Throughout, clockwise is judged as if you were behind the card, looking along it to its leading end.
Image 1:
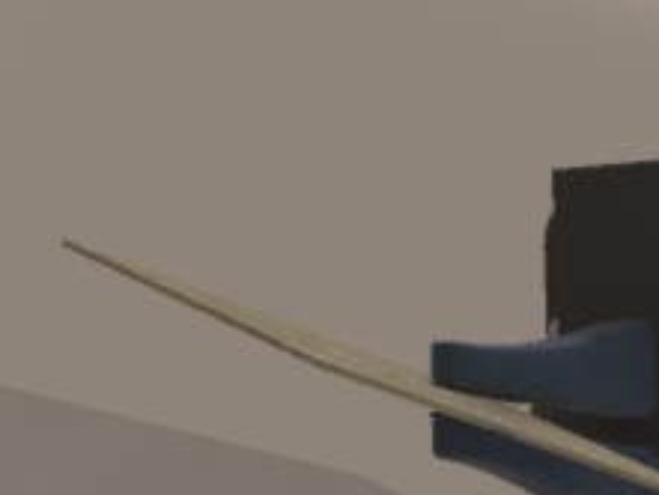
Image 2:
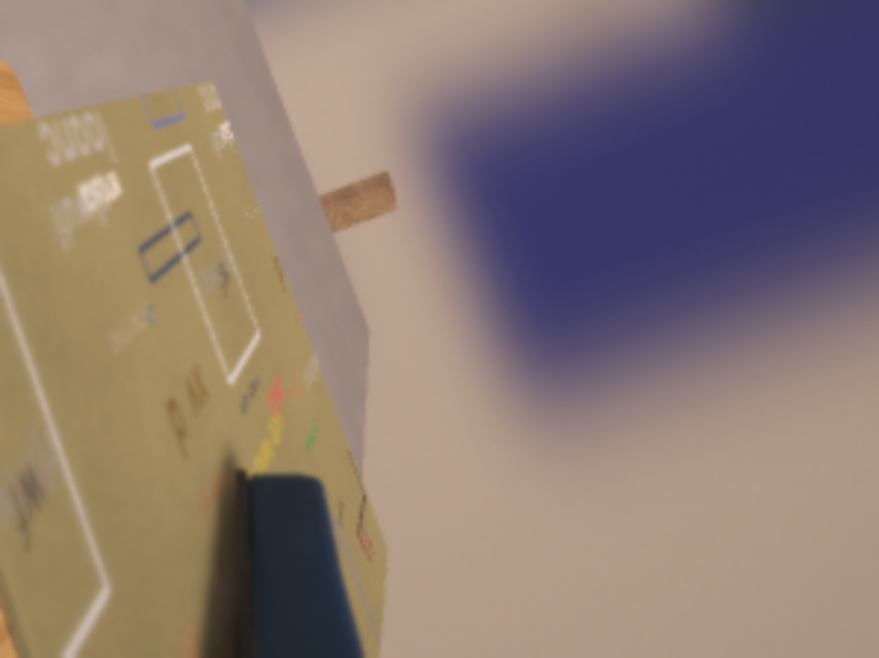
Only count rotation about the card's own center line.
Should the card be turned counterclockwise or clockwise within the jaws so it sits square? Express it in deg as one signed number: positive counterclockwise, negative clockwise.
-21
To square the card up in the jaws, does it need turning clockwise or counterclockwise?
Clockwise
